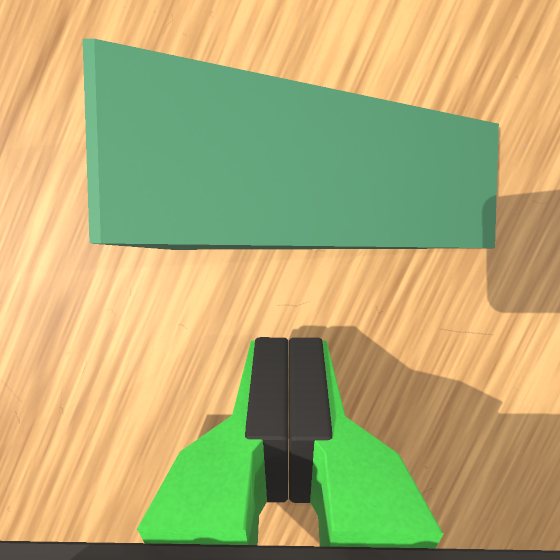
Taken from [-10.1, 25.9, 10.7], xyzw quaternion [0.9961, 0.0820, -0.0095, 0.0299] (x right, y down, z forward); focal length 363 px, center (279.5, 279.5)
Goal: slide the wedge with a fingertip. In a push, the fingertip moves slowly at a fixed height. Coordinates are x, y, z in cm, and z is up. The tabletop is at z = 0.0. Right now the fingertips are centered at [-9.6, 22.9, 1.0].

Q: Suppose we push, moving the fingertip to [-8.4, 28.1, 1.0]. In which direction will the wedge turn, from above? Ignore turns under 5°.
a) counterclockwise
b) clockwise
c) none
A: a

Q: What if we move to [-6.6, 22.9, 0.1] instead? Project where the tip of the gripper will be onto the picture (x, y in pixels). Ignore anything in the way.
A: [389, 378]
